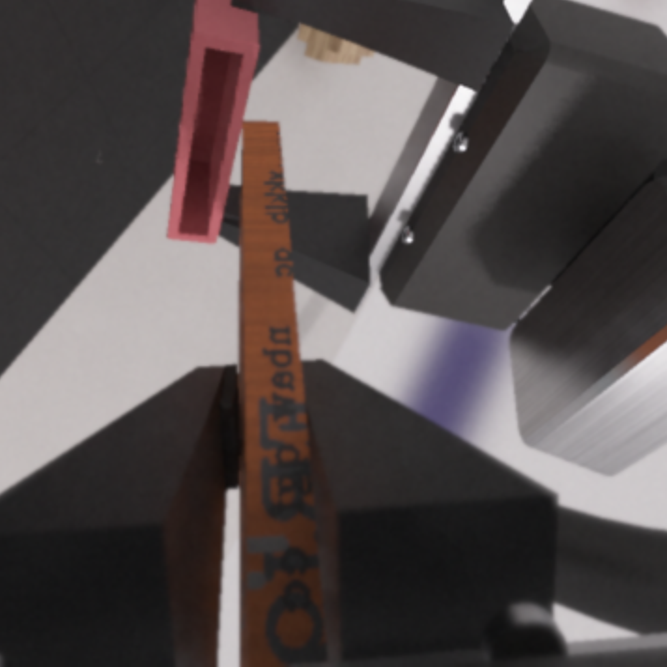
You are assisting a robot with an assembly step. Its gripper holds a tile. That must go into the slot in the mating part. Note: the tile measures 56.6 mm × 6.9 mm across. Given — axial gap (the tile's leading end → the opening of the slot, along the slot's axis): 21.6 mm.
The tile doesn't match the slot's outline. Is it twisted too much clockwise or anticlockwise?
anticlockwise
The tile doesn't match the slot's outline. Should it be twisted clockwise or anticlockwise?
clockwise
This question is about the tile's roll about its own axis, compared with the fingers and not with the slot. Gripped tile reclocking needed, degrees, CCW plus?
+4.7°
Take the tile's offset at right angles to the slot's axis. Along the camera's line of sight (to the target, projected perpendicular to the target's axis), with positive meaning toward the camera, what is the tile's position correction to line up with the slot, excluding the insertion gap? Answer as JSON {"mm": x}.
{"mm": 1.4}
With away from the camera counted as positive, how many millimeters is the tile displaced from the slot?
1.4 mm
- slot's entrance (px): [206, 156]
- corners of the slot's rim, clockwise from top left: [205, 48], [243, 55], [206, 237], [178, 233]
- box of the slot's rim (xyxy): [178, 48, 243, 237]
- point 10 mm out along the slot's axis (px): [204, 184]
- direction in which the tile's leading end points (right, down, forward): [-0.07, -0.72, 0.70]
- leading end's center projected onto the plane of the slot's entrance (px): [253, 162]
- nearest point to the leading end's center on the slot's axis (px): [202, 220]
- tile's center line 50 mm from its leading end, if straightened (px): [262, 452]
